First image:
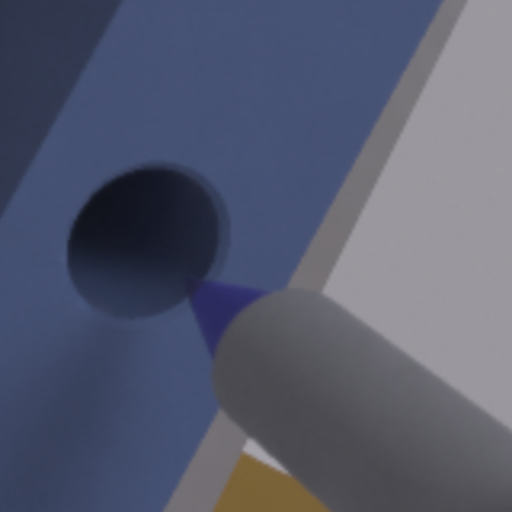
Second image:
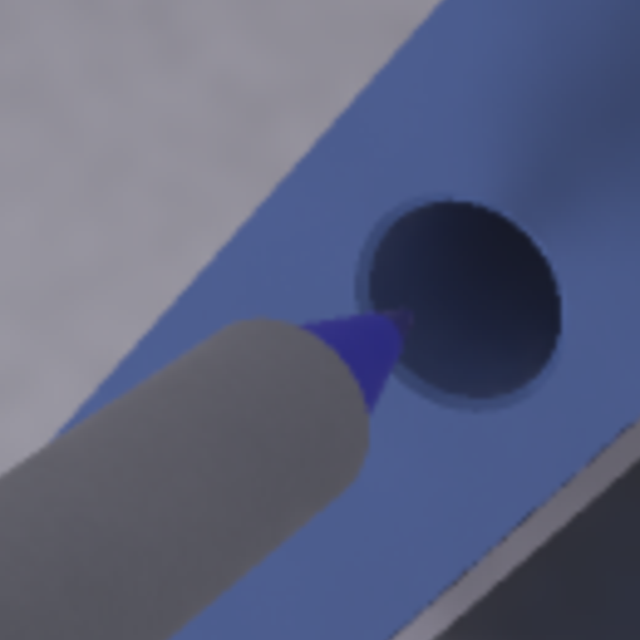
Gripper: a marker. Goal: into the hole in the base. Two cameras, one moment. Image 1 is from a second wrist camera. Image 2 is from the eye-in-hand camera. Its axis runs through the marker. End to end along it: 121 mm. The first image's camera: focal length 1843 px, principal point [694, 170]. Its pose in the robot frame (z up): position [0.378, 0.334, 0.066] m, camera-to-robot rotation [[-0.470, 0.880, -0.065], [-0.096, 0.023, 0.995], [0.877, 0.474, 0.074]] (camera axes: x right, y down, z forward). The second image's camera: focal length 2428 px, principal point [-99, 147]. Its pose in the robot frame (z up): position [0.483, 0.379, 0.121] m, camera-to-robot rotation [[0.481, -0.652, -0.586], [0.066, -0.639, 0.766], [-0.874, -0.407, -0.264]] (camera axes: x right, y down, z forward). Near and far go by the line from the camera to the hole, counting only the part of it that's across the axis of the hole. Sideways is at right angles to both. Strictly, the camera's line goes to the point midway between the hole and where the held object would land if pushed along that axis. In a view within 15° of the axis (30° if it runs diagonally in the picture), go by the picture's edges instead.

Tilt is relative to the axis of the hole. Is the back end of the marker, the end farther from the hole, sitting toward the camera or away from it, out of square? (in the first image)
Toward the camera

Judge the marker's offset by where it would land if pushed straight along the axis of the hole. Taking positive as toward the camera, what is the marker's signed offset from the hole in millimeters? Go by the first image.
-1.2 mm

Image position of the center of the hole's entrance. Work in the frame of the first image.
[148, 246]

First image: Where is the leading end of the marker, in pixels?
[190, 283]

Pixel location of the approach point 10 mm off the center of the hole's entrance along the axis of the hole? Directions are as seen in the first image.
[197, 283]

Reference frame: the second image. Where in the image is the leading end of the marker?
[405, 317]

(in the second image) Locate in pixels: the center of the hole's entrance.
[458, 303]

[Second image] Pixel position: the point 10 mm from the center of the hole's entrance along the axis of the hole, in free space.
[393, 347]

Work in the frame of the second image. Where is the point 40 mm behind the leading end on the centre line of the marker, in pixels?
[98, 547]

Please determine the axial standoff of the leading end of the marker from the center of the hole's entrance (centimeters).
0.73 cm

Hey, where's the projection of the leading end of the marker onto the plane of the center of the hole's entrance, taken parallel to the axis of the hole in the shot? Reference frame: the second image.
[453, 286]

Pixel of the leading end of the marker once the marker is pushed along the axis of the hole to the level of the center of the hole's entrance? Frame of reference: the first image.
[155, 256]
